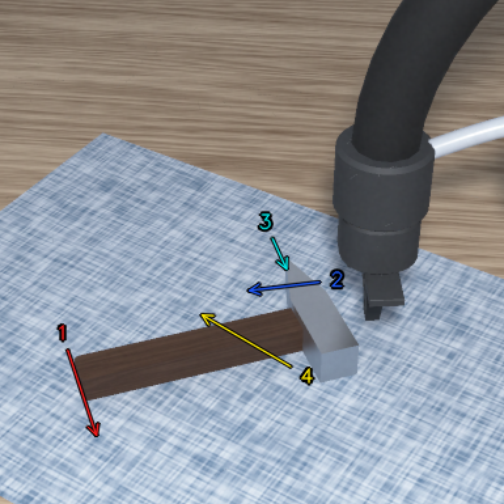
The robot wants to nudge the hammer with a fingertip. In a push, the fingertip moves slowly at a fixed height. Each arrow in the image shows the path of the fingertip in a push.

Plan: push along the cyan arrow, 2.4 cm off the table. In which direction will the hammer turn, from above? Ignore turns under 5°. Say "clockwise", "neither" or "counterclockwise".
neither
